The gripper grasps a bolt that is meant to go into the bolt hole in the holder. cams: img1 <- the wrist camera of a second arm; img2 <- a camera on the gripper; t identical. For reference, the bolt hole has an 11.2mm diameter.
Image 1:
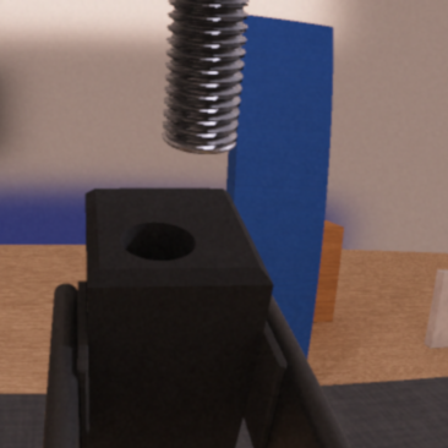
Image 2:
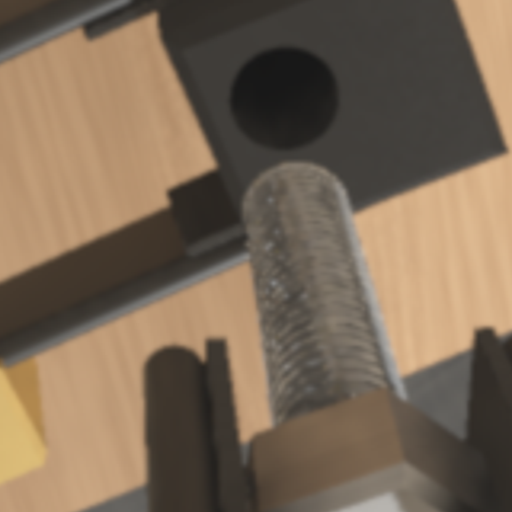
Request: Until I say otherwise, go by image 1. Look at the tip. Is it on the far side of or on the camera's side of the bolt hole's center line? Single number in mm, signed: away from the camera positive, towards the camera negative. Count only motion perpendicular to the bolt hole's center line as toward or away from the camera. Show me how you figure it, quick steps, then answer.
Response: Image 1: tip at (198, 140), bolt hole at (158, 240)
Image 2: tip at (295, 209), bolt hole at (284, 99)
Let g be the gap along the axis, d the offset away from image 1's camera, and s the offset to the right in image 1
s ≈ 4.7 mm
In image 1 it looks 13.4 mm out along the axis: 0.86 g + 0.5 d - 0.02 s = 13.4
In image 2 it looks -2.0 mm across the axis (right is positive): 1.0 d - 0.09 s = -2.0
Solving: g = 16.6 mm, d = -1.6 mm
Answer: -1.6
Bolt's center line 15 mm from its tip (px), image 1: (207, 28)
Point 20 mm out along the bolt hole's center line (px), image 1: (164, 109)
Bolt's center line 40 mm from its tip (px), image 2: (347, 451)
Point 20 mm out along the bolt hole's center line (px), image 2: (307, 174)
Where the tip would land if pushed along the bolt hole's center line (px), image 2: (277, 144)
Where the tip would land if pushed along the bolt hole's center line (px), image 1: (189, 248)
